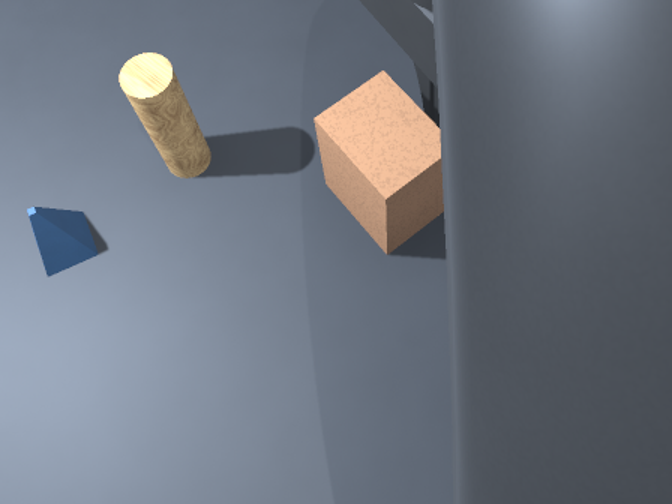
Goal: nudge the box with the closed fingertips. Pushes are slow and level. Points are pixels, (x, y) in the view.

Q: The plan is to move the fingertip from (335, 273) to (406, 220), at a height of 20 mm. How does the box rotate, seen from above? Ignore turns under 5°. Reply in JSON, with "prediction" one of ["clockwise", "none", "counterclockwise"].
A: {"prediction": "counterclockwise"}
